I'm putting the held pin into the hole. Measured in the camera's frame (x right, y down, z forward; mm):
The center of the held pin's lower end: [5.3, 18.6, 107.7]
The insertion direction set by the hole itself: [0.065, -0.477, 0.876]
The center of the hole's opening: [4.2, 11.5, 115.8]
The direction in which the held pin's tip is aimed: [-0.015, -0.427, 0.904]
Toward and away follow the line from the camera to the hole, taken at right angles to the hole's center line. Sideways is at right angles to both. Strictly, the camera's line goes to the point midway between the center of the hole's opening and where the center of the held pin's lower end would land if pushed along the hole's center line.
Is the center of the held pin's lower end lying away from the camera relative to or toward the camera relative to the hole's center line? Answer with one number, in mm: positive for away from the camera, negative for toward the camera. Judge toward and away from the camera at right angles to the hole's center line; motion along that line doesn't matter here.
2.4

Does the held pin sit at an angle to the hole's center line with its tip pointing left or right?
left

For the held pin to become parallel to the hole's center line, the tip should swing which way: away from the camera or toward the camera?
toward

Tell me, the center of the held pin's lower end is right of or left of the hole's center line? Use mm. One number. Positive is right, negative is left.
1.9
